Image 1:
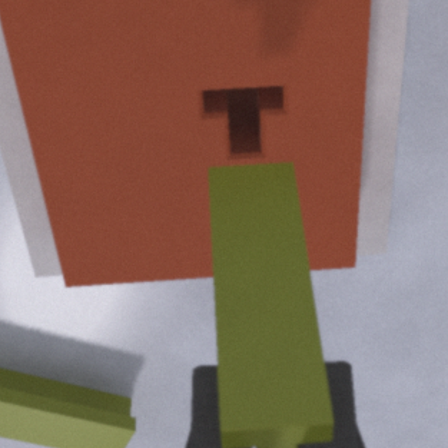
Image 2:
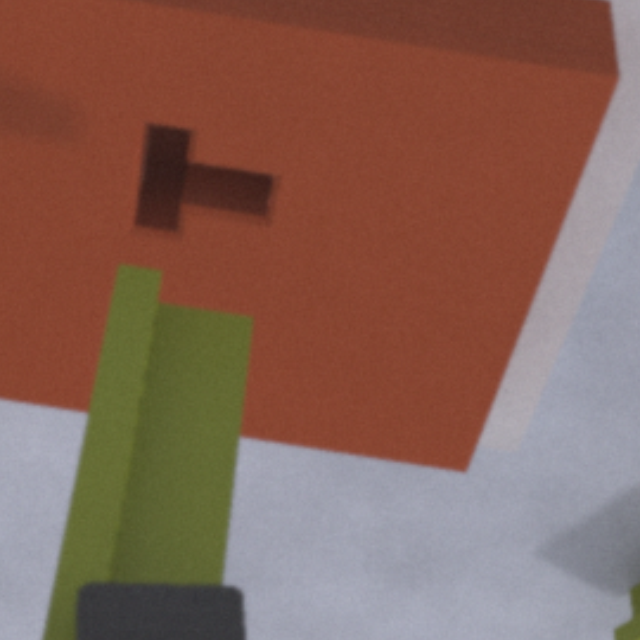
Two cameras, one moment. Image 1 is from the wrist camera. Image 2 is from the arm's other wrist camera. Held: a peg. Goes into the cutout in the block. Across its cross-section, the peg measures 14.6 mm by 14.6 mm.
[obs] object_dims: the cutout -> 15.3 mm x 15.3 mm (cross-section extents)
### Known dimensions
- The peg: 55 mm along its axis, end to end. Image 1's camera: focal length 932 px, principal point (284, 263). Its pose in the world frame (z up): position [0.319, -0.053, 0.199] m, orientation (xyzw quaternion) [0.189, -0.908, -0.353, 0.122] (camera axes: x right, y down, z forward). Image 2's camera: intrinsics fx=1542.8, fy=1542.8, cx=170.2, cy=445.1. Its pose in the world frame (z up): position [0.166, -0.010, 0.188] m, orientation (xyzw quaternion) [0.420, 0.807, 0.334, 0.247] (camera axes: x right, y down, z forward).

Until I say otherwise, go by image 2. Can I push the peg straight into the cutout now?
Yes. It's lined up and straight, so push it straight in.
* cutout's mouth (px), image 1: (244, 123)
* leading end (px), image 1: (252, 196)
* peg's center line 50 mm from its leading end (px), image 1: (275, 428)
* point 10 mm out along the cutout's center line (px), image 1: (247, 155)
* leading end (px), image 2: (182, 323)
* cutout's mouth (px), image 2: (203, 190)
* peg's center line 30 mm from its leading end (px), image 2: (146, 547)
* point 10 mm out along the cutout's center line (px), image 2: (194, 248)
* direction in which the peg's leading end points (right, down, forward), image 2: [0.12, -0.75, 0.66]
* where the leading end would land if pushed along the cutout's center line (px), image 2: (203, 190)
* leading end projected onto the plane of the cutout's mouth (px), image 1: (245, 123)
